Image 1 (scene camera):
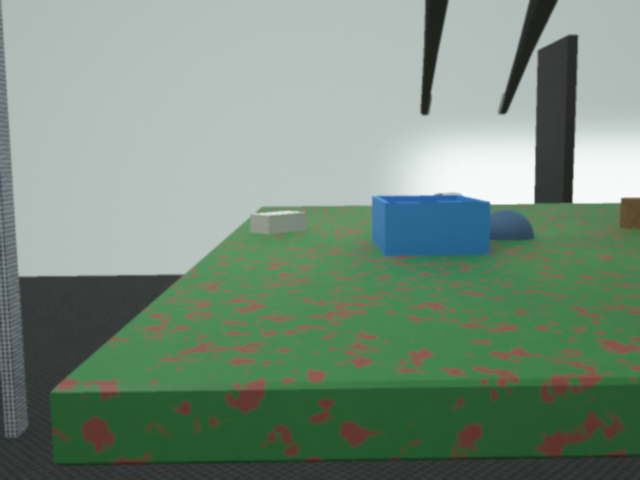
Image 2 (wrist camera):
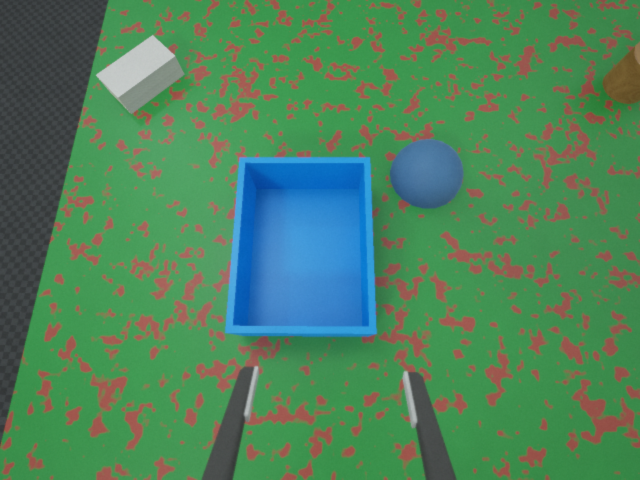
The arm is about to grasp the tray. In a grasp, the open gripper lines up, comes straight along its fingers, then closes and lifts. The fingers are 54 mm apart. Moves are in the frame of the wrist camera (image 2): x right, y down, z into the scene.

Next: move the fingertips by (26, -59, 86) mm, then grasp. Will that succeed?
No.

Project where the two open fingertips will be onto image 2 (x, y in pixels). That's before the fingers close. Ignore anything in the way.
(324, 222) and (412, 225)

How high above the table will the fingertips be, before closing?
49 mm

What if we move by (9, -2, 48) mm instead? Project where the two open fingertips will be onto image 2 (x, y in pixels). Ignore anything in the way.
(291, 331) and (398, 334)

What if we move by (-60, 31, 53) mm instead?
(161, 392) and (264, 395)

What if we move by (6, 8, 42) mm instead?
(284, 356) and (395, 360)

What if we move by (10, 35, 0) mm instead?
(286, 462) and (430, 468)
